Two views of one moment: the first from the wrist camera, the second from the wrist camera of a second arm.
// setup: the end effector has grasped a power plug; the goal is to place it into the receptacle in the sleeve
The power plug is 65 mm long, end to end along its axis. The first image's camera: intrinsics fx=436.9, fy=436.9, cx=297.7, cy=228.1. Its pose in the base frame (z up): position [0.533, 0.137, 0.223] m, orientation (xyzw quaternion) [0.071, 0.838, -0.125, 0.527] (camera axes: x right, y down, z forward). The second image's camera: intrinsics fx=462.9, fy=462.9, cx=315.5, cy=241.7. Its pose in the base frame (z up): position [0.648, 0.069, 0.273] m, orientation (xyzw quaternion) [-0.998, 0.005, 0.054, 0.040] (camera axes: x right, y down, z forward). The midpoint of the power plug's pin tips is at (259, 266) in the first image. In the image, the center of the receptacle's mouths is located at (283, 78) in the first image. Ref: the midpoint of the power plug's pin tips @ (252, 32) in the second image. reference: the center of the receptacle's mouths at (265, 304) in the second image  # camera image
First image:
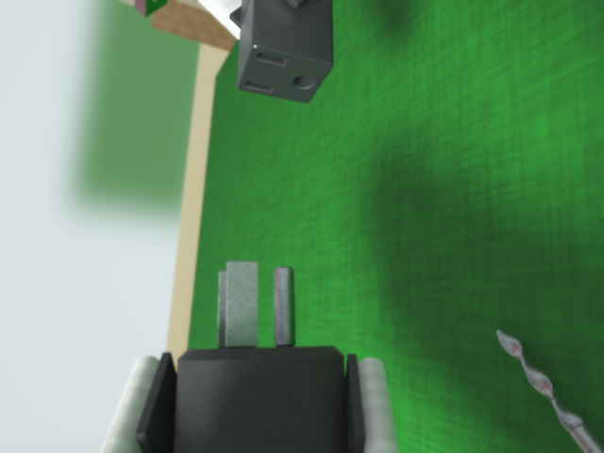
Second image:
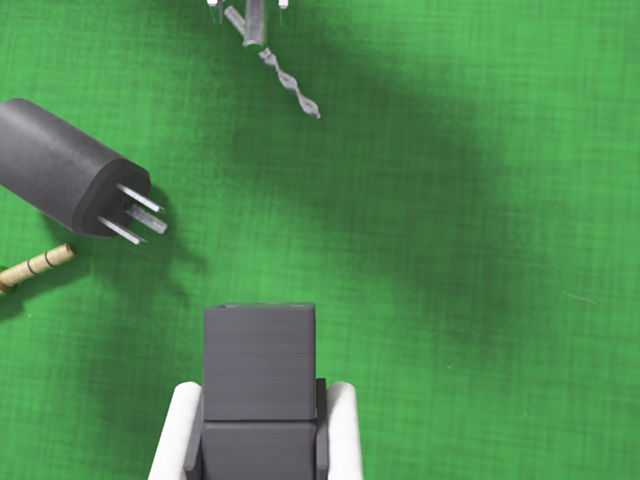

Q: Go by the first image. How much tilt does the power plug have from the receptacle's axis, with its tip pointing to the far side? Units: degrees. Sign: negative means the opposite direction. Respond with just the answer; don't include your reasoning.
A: -1
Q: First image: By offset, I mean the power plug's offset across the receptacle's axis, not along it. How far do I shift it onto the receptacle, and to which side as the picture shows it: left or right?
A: 4.7 mm to the right
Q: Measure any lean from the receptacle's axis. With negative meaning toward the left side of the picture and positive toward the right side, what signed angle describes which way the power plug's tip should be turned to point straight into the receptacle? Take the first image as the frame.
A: +2°
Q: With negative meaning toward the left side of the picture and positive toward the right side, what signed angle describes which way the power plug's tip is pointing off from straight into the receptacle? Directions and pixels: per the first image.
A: -2°
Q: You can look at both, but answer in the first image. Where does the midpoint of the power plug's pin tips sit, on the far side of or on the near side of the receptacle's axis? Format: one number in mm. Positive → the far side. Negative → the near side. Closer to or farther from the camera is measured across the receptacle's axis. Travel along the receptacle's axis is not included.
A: -3.6
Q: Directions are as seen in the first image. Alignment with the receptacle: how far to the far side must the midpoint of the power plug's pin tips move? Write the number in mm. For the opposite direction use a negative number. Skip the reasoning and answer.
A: 3.6
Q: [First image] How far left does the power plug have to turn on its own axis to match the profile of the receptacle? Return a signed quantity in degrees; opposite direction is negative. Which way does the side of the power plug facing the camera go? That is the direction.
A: -2
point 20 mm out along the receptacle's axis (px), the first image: (282, 144)
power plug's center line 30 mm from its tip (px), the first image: (259, 406)
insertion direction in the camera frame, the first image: [0.01, -0.96, 0.28]
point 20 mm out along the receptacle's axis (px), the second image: (265, 204)
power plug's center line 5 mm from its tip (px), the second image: (252, 8)
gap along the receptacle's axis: 53.4 mm
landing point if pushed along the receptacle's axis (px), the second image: (250, 306)
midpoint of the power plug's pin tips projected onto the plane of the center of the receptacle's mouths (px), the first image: (266, 69)
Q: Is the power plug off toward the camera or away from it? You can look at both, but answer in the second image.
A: toward
